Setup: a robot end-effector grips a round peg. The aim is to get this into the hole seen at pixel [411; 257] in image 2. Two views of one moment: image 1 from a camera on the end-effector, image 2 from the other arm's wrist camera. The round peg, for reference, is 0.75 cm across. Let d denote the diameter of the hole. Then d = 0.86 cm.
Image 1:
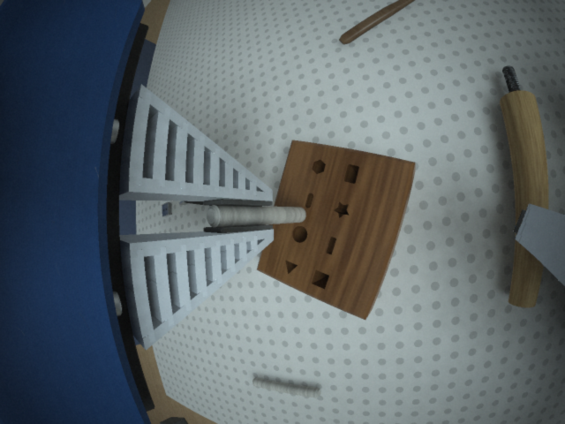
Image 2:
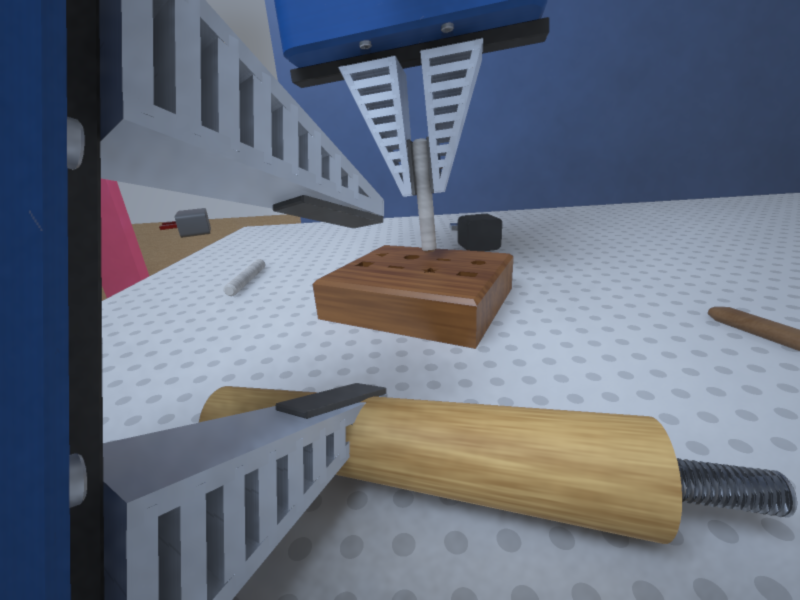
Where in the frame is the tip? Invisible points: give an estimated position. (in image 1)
[301, 214]
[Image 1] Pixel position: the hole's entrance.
[299, 234]
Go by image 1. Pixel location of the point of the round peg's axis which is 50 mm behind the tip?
[219, 216]
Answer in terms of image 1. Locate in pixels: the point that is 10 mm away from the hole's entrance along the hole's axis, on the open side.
[290, 234]
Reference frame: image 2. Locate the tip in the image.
[429, 251]
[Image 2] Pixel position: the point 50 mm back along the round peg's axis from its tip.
[420, 147]
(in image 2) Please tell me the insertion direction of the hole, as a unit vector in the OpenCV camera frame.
[0.06, 0.92, 0.39]
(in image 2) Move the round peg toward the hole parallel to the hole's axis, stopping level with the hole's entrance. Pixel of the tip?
[429, 258]
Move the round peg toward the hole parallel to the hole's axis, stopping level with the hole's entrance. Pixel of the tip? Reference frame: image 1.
[304, 215]
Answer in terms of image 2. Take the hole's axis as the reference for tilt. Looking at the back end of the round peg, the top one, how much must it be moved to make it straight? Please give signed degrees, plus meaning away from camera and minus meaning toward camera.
-7°
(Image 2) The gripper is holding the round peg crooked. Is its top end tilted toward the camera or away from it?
away
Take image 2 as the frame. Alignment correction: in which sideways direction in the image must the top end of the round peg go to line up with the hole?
Right
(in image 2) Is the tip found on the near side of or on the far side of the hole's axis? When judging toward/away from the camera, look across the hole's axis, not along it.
Near side
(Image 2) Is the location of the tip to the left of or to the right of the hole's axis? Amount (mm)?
Right, 9.4 mm
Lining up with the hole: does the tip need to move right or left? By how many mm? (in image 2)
Left, 9.4 mm
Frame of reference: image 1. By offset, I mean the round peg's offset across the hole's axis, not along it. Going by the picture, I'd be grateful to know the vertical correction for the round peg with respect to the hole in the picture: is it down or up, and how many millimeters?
Down, 9.9 mm
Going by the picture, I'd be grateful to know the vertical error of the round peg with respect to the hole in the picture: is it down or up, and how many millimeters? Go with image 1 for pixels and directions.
Up, 9.9 mm
